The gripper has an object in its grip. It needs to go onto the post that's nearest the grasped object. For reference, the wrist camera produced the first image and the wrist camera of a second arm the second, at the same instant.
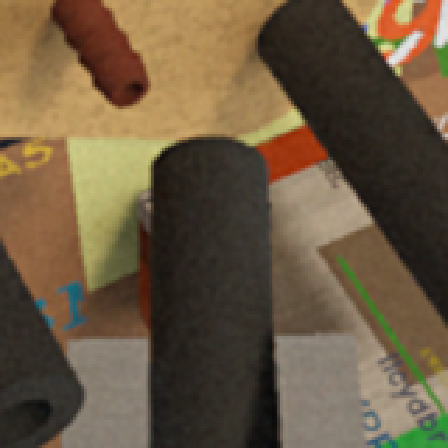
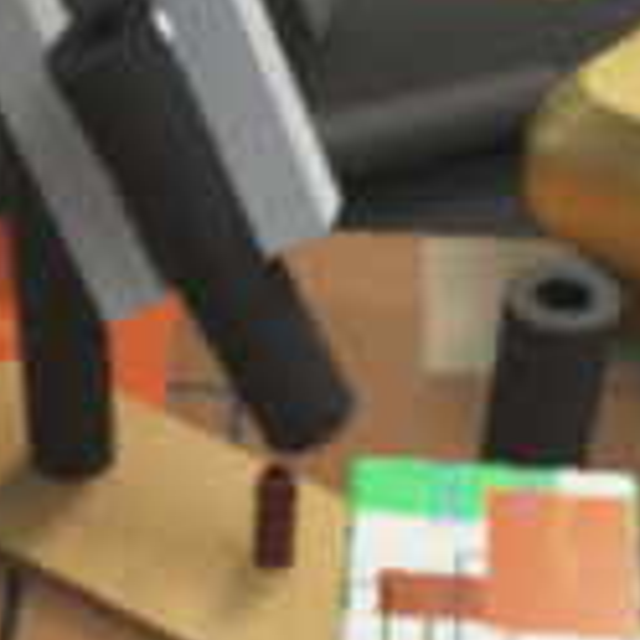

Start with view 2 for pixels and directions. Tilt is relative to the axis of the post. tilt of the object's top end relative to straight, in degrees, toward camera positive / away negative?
+3°

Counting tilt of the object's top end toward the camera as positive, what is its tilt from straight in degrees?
3°

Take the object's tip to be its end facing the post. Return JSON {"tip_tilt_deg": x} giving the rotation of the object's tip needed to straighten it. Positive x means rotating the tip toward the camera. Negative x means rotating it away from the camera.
{"tip_tilt_deg": 3}

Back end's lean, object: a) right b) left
b

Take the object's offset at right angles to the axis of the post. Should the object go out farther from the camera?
Yes

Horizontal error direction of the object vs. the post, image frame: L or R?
R
